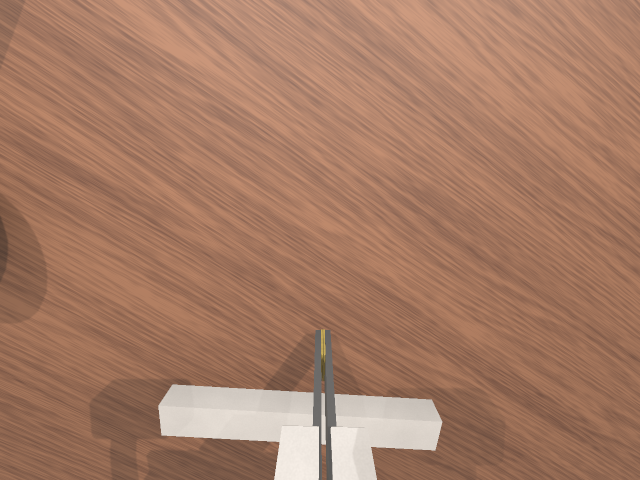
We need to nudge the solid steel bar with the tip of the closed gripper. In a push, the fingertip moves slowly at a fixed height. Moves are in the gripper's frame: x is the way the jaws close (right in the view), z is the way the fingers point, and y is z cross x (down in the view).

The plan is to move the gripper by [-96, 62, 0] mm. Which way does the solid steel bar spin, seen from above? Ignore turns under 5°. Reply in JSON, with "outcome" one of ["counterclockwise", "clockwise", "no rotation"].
{"outcome": "counterclockwise"}
